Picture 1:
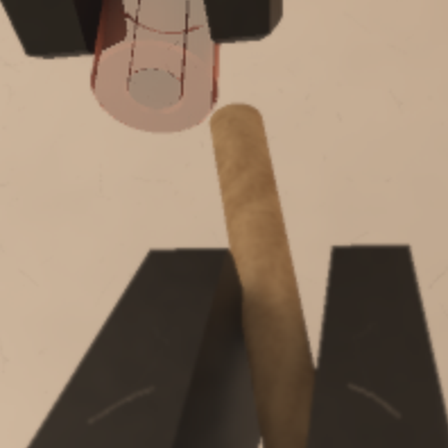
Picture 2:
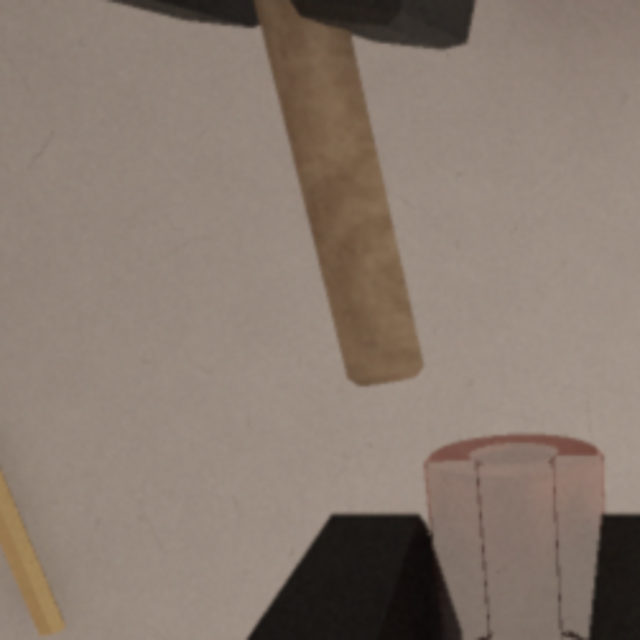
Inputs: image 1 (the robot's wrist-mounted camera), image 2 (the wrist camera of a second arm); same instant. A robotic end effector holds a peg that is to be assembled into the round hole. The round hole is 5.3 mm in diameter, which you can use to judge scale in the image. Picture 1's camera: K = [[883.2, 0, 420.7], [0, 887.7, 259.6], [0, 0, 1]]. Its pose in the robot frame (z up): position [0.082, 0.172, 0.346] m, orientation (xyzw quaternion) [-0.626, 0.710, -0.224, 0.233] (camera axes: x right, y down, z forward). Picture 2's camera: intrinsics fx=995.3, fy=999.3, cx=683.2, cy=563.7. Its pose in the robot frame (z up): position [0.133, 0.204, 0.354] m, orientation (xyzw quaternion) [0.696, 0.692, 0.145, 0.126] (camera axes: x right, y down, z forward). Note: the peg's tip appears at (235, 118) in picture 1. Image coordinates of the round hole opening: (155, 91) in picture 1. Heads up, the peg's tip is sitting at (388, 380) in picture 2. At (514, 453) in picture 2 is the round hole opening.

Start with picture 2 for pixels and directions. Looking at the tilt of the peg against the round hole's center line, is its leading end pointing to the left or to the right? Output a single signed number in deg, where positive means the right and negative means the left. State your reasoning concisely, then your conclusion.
Leading end at (388, 380)
20 mm back along its center line: (310, 48)
If it were straight, that would be at (352, 43)
The difference has a component of 44.7 px to the left
At about 17.5 px/mm, that's 44.7 / 17.5 = 2.6 mm
Its back end leans asin(2.6 / 20) = 7° that way, so its leading end points to the right
=> 7
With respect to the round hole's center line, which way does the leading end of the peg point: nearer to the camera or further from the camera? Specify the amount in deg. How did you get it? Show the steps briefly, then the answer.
If it were straight, the peg would be seen about 80° from end-on
It's seen about 85° from end-on
Its back end leans 85 - 80 = 5° further from the camera, so its leading end points nearer to the camera
=> Nearer, 5 degrees
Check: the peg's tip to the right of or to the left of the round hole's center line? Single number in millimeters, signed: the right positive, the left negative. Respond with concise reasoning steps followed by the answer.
Leading end at (388, 380), round hole at (514, 453)
Gap along the axis ≈ 5.0 mm
Pushed straight in, it lands at (395, 454)
Its miss has a component of 118.5 px to the left
Scale that way ≈ 14.94 px/mm
Offset = 118.5 / 14.94 = 7.9 mm
=> -7.9
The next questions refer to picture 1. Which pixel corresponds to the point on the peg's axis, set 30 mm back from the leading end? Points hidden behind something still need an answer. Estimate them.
(287, 394)
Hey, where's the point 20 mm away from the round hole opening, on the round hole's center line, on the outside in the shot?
(138, 251)
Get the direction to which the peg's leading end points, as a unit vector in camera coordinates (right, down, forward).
[-0.25, -0.80, 0.55]
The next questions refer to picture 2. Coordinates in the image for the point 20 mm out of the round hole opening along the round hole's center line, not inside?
(495, 135)
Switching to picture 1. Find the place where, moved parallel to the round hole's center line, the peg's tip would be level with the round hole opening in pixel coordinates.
(236, 82)
